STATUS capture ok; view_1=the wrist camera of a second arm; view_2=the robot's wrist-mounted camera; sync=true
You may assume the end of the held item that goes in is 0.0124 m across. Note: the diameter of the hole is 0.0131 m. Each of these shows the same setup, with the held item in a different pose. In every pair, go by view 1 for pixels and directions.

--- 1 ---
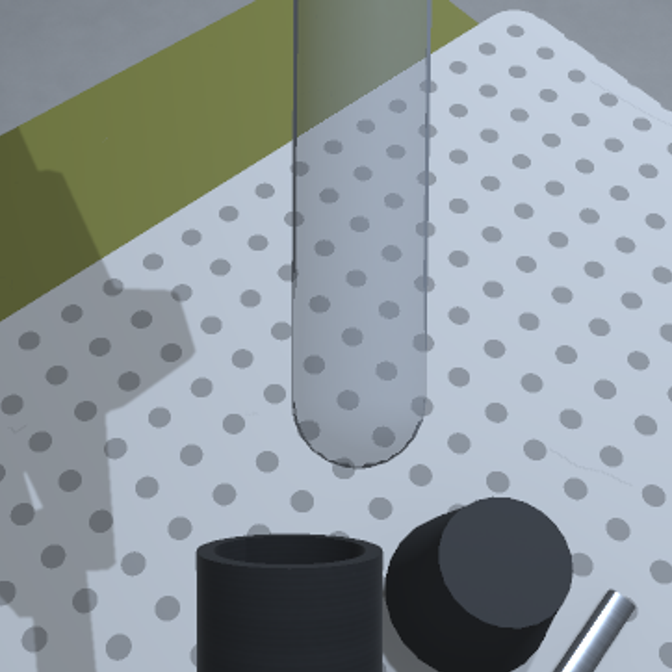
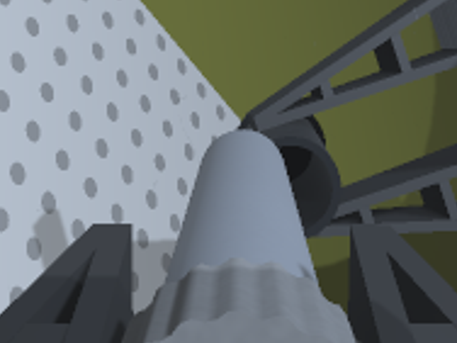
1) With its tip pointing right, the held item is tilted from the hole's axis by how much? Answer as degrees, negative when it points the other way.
0
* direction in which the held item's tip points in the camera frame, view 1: [-0.01, 1.00, 0.04]

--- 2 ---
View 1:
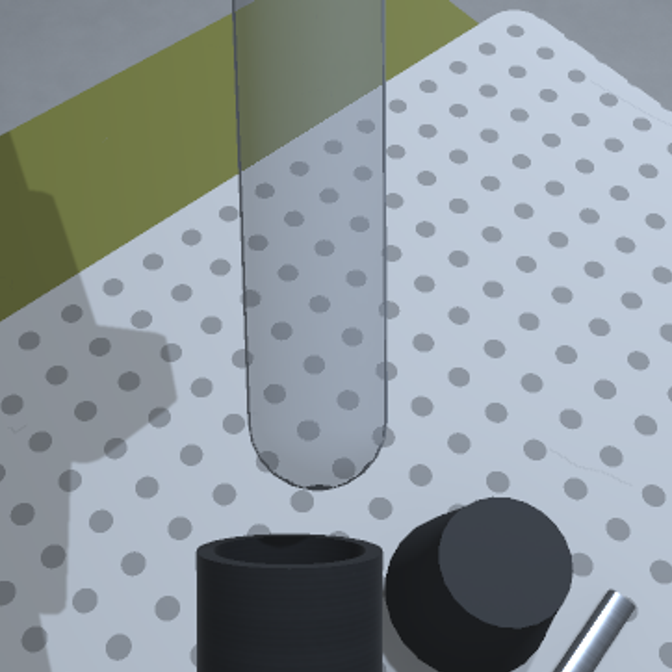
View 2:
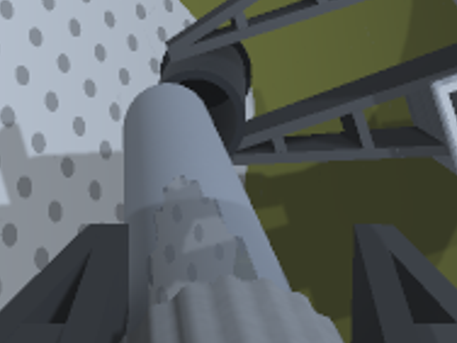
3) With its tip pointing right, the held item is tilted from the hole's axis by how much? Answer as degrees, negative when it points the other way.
+1
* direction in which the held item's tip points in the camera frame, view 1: [0.03, 0.99, 0.16]

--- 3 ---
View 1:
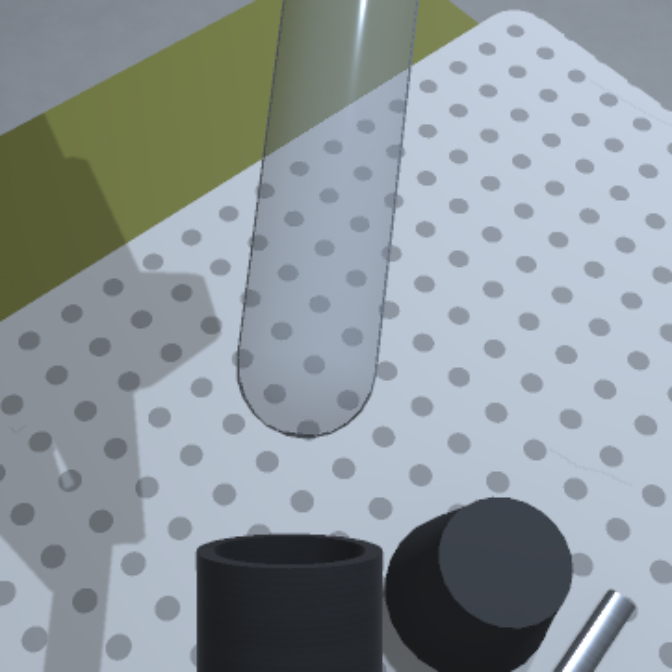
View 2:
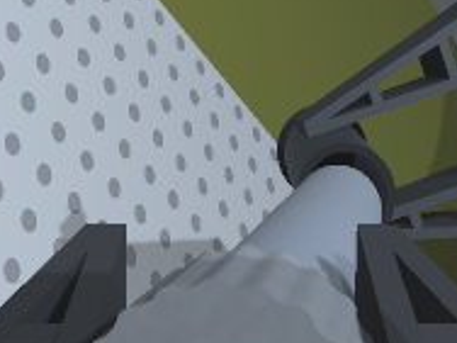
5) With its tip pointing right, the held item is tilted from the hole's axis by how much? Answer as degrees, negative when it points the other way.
-7
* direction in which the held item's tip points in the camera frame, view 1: [-0.12, 0.99, -0.09]

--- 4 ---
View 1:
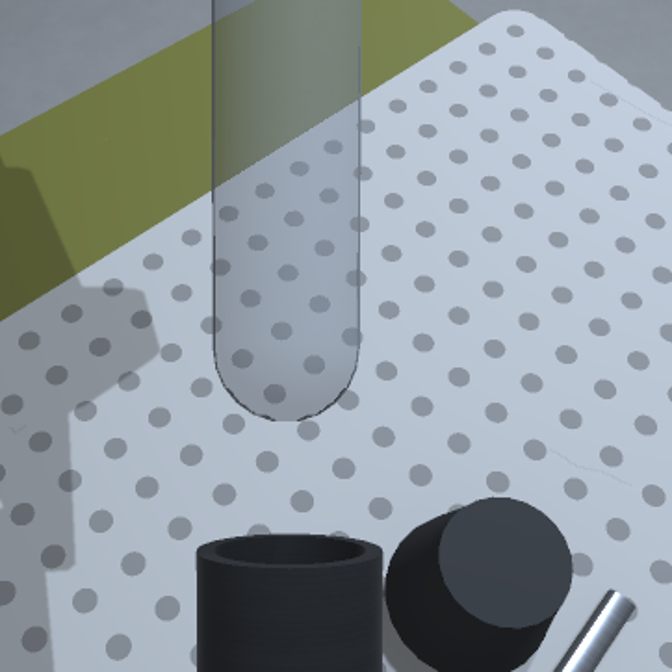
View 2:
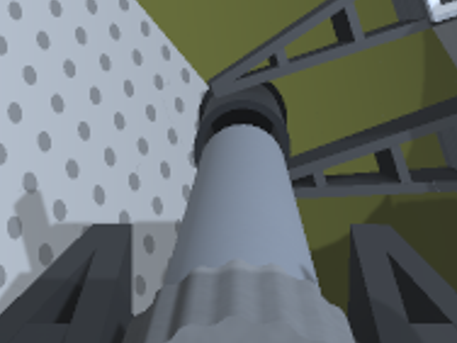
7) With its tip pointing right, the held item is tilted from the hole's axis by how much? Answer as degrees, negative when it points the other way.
0
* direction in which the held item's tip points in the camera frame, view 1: [0.00, 1.00, 0.04]
